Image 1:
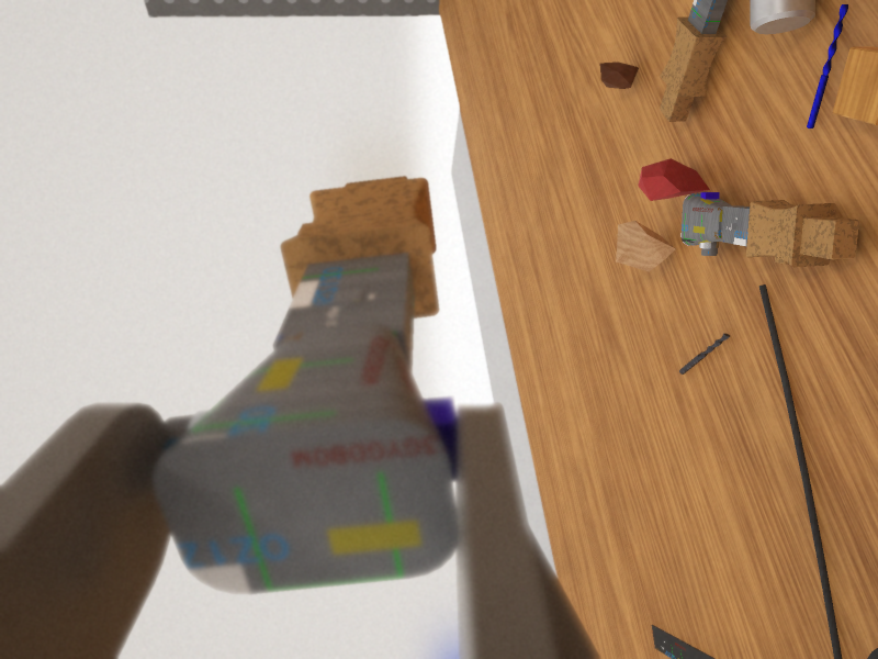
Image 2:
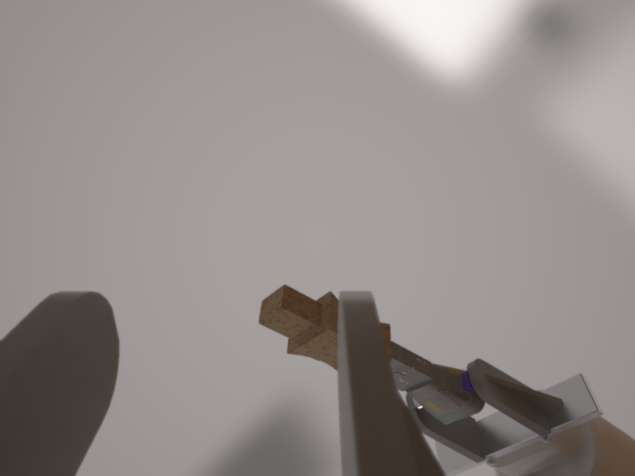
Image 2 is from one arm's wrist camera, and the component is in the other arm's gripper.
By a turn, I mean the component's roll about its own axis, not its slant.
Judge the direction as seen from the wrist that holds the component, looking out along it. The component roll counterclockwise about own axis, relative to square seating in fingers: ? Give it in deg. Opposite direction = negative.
7

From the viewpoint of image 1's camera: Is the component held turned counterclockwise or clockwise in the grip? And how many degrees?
counterclockwise, 7 degrees

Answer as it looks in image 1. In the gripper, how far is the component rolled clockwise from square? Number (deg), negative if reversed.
-7
